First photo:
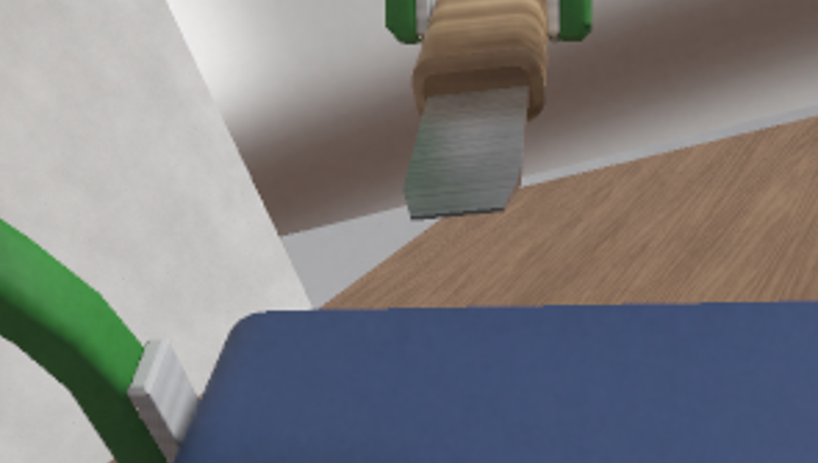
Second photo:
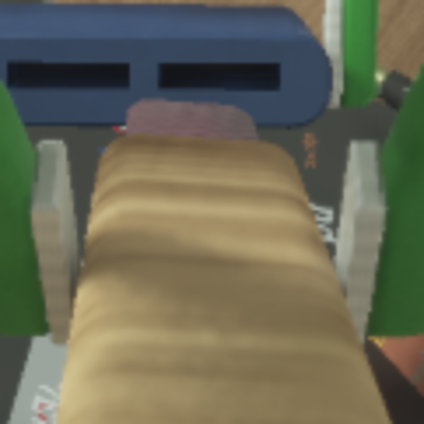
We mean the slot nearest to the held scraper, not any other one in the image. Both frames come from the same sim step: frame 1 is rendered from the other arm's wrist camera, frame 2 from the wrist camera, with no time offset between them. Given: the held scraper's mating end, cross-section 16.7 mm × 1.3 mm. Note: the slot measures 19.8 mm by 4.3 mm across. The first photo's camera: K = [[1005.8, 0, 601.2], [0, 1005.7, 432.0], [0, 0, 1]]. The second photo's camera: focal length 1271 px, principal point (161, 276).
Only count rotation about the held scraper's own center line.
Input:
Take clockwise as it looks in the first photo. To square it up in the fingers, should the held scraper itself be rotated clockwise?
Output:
yes
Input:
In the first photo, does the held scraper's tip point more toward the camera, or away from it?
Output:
toward
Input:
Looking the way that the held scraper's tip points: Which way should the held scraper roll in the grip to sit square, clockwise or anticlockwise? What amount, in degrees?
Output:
anticlockwise, 4.6 degrees
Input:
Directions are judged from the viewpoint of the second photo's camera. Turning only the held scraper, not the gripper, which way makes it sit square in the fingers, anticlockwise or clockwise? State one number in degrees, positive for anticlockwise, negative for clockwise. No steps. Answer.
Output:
4.6
